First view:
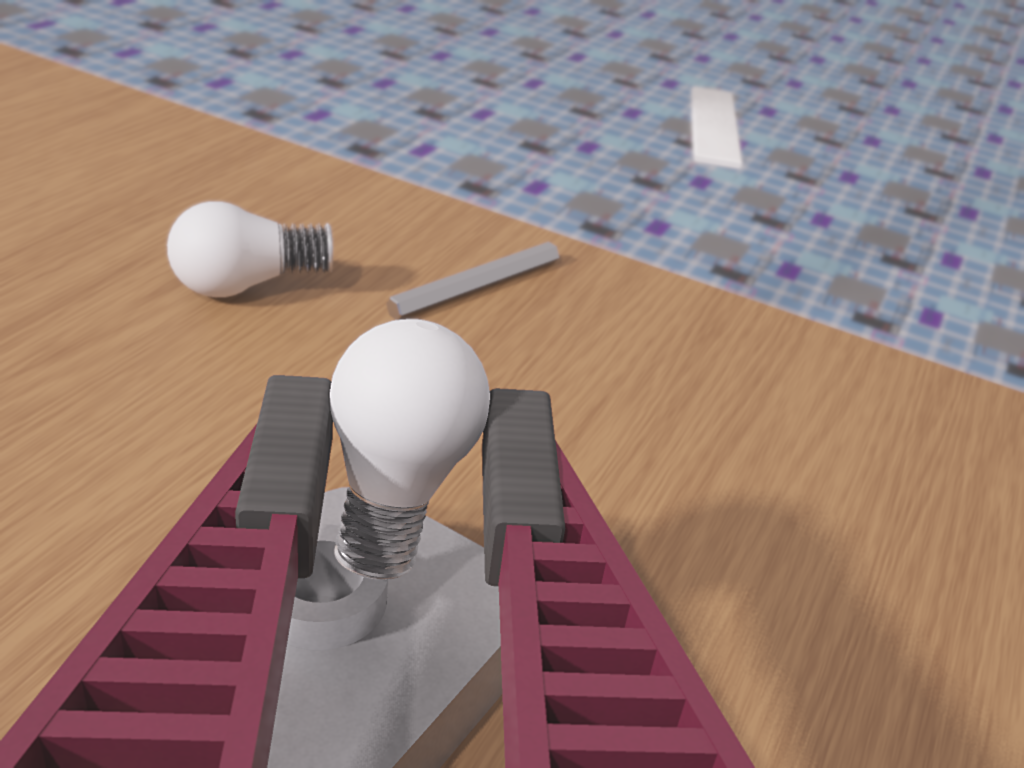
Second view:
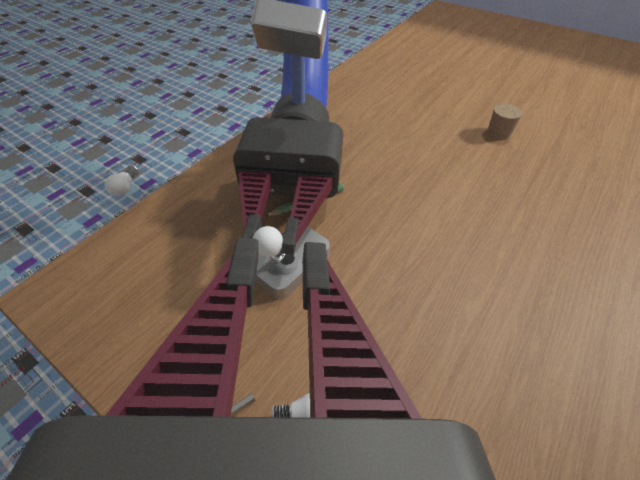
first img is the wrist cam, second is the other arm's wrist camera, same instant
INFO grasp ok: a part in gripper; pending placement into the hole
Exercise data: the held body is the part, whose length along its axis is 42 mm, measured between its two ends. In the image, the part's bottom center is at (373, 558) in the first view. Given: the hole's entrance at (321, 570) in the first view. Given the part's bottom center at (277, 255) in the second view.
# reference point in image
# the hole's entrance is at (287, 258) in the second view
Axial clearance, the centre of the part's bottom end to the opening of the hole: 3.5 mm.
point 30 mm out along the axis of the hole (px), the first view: (324, 432)
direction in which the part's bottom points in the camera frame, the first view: [-0.24, 0.91, 0.33]
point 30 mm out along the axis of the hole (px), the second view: (284, 237)
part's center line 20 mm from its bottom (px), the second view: (271, 246)
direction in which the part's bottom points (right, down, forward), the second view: [0.17, 0.43, 0.88]
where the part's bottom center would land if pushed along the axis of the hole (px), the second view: (277, 257)
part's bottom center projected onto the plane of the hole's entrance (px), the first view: (372, 573)
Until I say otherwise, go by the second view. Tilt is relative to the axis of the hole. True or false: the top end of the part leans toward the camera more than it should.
True
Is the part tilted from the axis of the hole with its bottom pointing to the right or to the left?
right
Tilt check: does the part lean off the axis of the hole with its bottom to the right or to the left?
right
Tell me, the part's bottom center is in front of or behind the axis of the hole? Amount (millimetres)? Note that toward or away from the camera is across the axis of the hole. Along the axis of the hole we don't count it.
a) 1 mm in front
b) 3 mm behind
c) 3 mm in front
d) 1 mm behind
b
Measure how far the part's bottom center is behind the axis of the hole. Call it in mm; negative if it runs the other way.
+3
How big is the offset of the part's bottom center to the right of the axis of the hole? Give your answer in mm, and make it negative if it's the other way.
-8
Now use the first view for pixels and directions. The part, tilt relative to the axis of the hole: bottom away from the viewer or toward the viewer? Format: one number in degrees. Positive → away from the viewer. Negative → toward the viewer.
-14
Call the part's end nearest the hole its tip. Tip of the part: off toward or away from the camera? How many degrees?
Toward, 14°
